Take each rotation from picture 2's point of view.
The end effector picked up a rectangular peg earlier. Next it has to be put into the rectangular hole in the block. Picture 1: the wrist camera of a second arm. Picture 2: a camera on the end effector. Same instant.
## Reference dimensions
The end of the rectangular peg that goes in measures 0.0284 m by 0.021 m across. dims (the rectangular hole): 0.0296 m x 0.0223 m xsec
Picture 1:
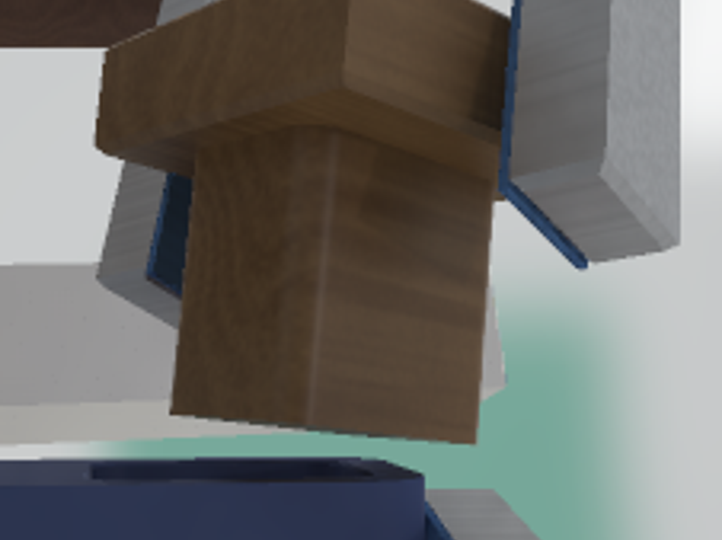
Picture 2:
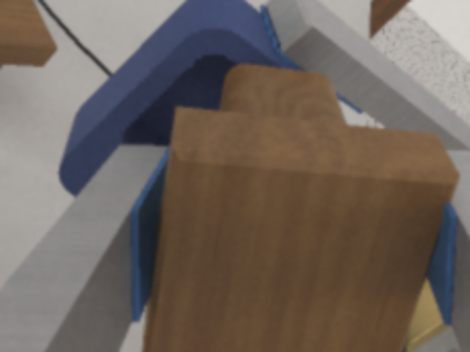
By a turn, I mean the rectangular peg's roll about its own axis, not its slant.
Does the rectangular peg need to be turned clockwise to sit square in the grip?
no
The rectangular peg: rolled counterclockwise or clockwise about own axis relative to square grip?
clockwise
